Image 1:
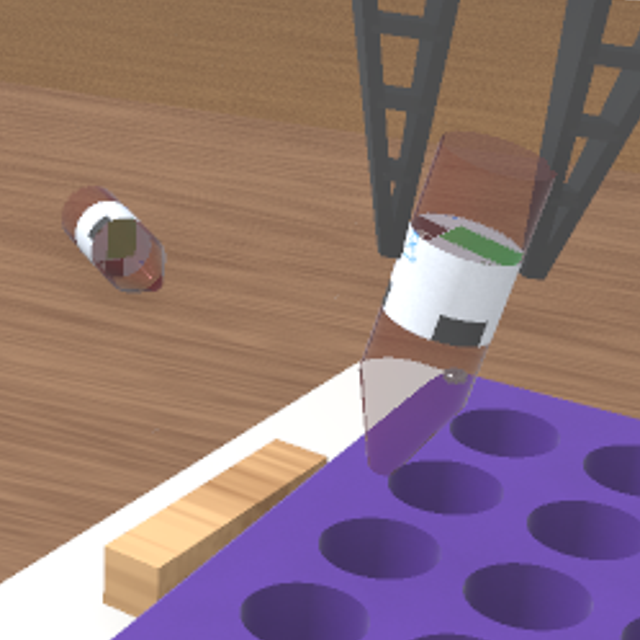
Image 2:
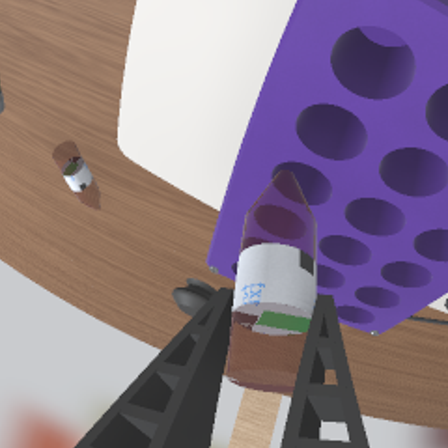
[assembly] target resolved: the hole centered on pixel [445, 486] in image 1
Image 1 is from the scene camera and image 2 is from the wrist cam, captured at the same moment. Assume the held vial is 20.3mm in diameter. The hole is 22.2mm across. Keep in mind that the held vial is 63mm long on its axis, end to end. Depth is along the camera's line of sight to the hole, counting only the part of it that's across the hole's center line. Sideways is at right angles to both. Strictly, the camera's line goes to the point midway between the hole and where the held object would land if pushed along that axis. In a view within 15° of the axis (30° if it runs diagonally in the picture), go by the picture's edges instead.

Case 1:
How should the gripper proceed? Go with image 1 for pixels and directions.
Tilt the held vial's back end 13.4° left, pivoting on its leading end. Shift the held vial 12.3 mm right and 12.3 mm away from the camera. Then slide it straight in.
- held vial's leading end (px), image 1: (380, 468)
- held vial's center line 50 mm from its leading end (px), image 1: (472, 225)
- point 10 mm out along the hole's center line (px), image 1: (450, 440)
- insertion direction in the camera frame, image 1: [0.00, 0.89, 0.46]
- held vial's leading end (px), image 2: (285, 175)
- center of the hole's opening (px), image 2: (331, 133)
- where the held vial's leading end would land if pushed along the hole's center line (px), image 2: (294, 155)
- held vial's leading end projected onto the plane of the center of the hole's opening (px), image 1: (376, 510)
